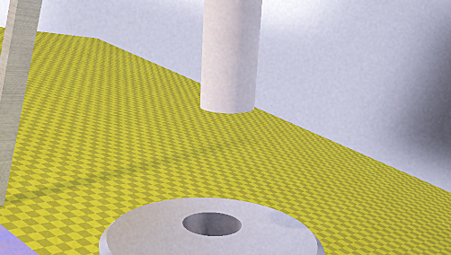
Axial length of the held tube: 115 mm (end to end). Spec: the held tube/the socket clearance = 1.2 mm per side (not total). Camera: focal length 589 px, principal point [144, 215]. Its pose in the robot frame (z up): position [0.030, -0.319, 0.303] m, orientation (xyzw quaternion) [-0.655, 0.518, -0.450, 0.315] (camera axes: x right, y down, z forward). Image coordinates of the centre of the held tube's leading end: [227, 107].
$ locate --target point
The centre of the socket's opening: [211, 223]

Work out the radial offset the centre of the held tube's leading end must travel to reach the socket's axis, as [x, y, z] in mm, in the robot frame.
[1.3, 1.8, -0.5]
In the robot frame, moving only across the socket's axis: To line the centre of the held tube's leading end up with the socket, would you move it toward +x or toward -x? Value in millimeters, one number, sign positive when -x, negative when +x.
-1.3
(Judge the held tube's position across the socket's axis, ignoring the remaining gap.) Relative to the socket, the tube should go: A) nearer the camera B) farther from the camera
B
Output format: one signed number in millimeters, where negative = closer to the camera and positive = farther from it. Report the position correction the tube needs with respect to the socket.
1.2
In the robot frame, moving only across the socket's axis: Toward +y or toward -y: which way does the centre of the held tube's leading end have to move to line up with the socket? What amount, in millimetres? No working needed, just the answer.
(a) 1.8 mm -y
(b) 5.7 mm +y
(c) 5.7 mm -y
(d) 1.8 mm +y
d
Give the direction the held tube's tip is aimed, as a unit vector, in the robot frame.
[0.00, -0.26, -0.96]
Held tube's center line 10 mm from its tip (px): [229, 58]
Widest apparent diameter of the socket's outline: 59 px
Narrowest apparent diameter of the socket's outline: 24 px
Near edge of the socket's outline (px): [211, 236]
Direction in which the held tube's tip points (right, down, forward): [0.00, 0.92, 0.40]
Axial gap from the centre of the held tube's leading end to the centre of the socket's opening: 27.7 mm
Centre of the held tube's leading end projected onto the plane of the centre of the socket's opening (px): [220, 226]
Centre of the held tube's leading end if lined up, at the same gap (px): [217, 105]
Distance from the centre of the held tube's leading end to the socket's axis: 2.3 mm
